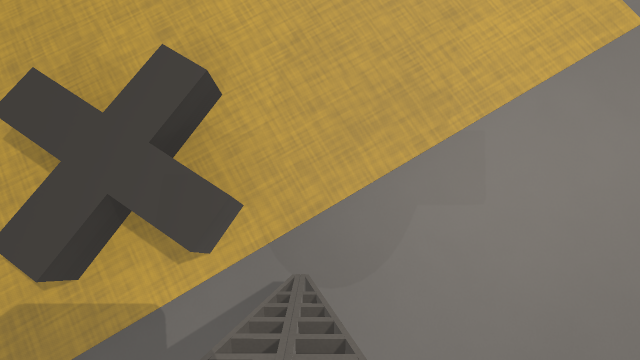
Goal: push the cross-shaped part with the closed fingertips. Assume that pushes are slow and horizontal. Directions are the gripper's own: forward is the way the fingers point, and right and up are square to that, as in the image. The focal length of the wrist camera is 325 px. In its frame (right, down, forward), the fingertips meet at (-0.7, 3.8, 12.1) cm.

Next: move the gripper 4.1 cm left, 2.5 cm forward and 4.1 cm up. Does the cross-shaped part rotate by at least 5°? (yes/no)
yes

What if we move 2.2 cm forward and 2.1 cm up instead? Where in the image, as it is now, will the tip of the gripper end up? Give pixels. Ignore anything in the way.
(303, 207)

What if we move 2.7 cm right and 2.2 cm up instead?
(377, 228)

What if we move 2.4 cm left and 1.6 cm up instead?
(233, 244)

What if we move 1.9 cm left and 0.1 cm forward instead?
(249, 281)
